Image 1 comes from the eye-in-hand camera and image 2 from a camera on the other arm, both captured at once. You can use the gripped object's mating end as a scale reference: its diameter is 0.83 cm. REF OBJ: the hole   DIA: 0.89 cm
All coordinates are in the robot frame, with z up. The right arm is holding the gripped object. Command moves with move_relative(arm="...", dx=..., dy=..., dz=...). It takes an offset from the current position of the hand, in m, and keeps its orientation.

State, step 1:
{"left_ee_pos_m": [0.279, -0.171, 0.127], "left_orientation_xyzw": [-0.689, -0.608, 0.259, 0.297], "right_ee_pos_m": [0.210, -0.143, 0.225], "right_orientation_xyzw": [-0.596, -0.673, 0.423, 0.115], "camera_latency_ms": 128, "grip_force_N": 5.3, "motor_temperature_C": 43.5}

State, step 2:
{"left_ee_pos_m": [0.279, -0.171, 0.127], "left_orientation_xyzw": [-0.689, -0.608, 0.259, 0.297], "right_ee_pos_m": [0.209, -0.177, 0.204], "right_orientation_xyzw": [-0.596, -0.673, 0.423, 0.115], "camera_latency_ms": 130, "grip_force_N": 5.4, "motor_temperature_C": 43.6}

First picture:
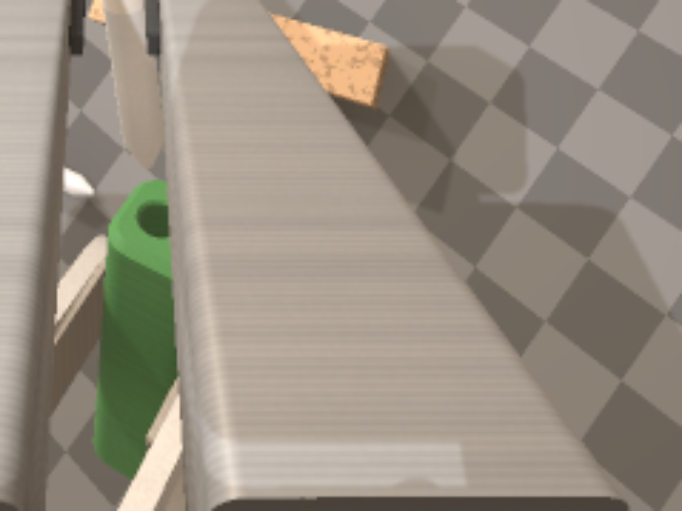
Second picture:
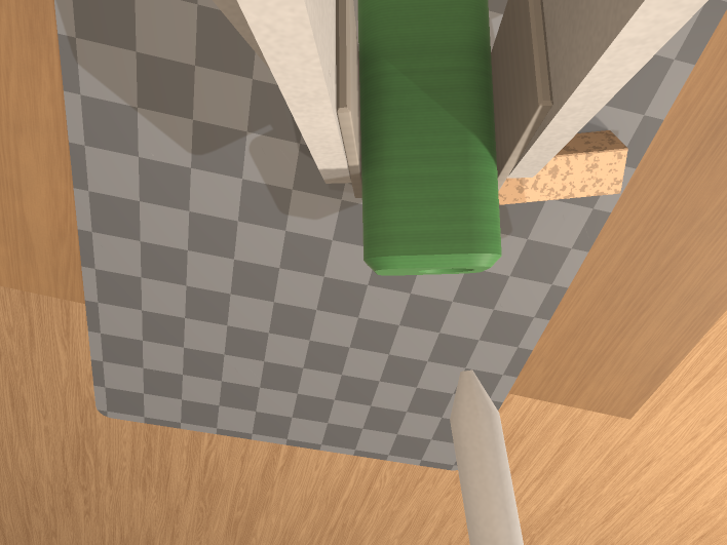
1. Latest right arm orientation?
[-0.596, -0.673, 0.423, 0.115]
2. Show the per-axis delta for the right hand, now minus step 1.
[-0.001, -0.034, -0.021]
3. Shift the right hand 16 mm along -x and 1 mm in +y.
move_relative(arm="right", dx=-0.016, dy=0.001, dz=0.000)
